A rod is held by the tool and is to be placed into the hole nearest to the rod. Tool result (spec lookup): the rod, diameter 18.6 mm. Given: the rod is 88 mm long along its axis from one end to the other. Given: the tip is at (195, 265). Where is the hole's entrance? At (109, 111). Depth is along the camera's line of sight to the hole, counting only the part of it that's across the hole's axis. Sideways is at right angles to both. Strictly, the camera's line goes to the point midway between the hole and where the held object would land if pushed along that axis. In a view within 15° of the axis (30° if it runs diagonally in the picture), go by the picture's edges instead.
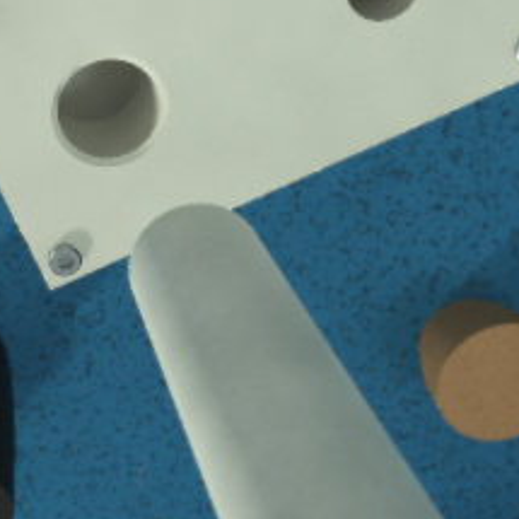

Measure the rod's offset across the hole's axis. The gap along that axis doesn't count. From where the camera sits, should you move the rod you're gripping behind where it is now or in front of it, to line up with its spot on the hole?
Behind
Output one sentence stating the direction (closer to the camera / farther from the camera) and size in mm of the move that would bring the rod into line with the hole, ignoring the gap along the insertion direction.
Move it 1.4 mm farther from the camera.
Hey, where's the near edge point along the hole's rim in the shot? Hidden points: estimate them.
(87, 67)
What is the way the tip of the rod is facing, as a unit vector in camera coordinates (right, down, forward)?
[-0.02, -0.36, 0.93]
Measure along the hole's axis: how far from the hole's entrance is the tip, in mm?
79.7 mm
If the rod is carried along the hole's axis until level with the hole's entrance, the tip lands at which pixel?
(112, 102)
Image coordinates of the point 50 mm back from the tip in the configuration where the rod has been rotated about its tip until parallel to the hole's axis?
(295, 463)
